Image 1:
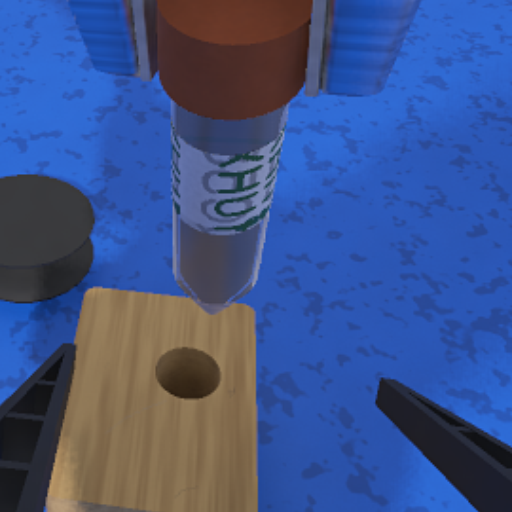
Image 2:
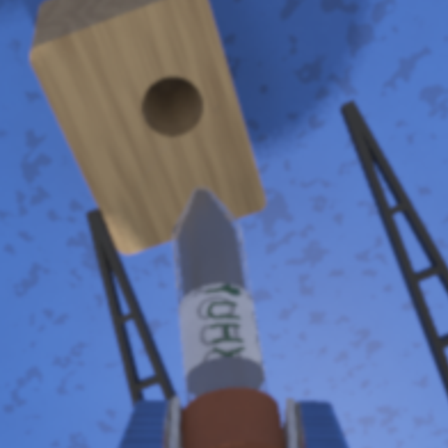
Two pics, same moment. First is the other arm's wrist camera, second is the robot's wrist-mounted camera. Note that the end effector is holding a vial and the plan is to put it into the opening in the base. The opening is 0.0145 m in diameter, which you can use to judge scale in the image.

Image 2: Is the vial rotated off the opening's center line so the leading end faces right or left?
Right

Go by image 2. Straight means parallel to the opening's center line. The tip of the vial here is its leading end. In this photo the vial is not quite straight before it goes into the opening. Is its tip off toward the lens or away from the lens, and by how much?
Toward the lens, 14°

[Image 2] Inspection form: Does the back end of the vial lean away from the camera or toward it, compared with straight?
The back end leans 14° away from the camera.

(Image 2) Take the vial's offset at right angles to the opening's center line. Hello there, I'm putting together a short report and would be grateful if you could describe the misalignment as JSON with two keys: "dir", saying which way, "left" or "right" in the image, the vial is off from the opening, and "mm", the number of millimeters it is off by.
{"dir": "right", "mm": 2.3}

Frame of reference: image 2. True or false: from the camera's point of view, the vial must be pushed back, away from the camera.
False

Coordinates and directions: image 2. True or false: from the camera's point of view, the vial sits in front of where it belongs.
False
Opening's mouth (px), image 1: x=188, y=372
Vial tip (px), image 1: x=212, y=306
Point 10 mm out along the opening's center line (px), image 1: x=193, y=343
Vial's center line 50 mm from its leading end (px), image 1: x=229, y=95
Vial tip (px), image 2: x=201, y=191
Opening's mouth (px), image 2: x=172, y=107
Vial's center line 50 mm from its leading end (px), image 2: x=226, y=392
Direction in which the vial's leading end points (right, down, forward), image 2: [-0.09, -0.81, 0.58]
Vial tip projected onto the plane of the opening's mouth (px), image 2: x=188, y=133
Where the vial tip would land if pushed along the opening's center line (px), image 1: x=192, y=399
